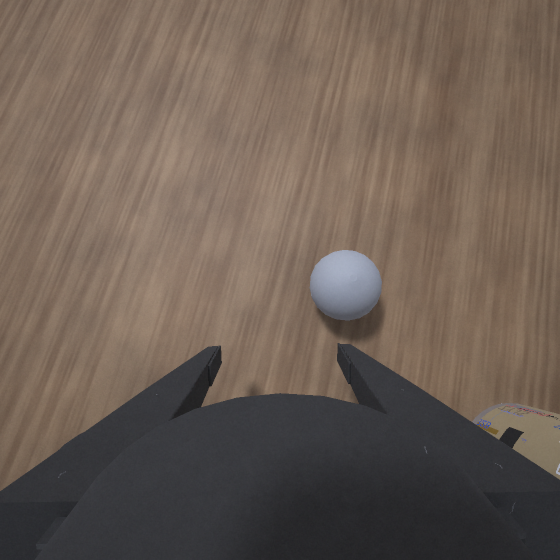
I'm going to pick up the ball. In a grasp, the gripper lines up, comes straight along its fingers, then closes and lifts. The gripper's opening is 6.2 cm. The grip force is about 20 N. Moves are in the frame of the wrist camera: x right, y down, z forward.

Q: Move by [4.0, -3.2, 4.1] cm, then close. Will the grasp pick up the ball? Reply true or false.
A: true
